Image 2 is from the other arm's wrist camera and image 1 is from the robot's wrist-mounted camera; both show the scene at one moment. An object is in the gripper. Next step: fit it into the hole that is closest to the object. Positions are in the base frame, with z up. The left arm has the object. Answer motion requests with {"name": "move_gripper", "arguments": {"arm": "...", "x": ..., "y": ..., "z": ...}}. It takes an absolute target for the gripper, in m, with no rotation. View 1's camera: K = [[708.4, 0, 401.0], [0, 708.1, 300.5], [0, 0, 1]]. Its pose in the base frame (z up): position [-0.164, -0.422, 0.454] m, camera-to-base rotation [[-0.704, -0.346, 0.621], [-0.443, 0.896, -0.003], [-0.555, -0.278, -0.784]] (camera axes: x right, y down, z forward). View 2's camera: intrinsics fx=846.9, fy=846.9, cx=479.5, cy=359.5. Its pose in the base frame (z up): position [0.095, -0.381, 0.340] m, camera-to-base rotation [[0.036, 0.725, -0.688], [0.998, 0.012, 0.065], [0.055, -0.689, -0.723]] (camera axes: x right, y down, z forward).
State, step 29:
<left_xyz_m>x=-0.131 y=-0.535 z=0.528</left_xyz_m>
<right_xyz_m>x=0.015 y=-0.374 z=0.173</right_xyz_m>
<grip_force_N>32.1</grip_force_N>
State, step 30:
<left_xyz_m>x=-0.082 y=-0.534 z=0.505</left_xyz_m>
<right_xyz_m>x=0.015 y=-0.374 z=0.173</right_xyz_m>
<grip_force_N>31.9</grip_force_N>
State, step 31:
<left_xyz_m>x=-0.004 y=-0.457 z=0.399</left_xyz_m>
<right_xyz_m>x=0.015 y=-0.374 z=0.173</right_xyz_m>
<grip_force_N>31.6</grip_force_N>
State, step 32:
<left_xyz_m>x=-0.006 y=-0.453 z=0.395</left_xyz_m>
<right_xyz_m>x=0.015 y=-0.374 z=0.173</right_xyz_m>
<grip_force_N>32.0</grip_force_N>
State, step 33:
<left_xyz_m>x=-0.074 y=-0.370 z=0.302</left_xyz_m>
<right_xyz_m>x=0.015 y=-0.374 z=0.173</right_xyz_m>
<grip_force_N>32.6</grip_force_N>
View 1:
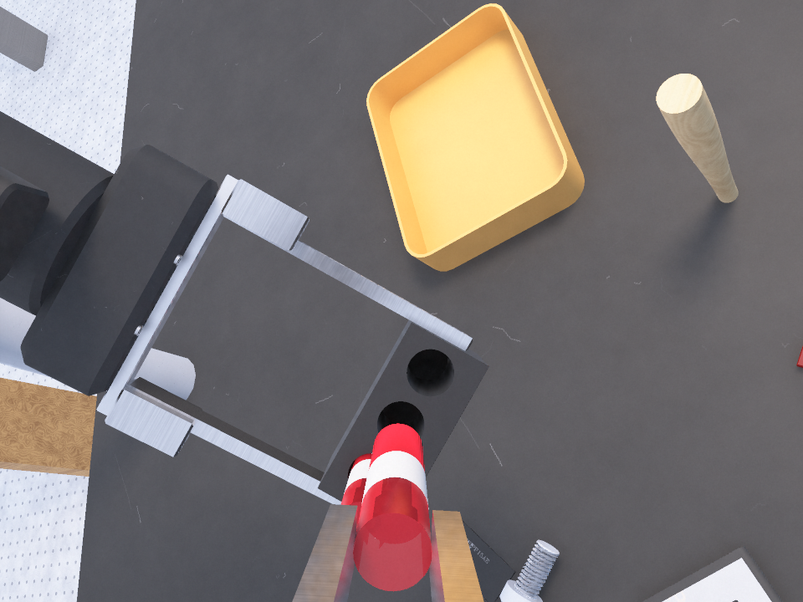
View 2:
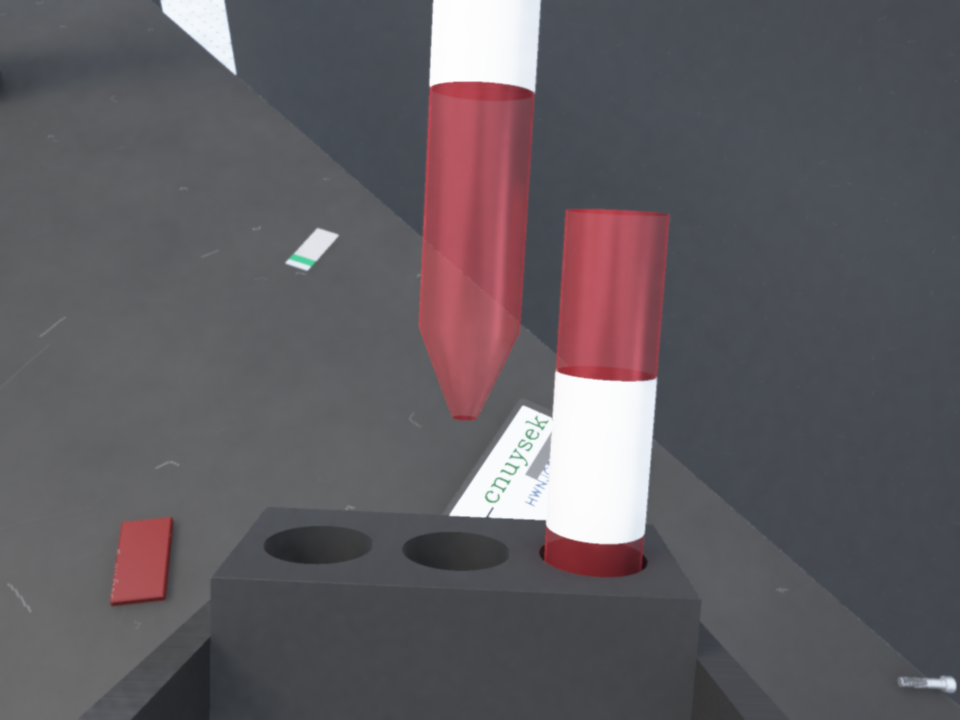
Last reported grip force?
32.6 N
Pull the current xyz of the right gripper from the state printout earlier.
x=0.015 y=-0.374 z=0.173
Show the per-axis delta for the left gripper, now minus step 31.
x=-0.070 y=0.087 z=-0.097
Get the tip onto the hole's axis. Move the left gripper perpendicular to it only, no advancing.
{"name": "move_gripper", "arguments": {"arm": "left", "x": -0.074, "y": -0.370, "z": 0.302}}
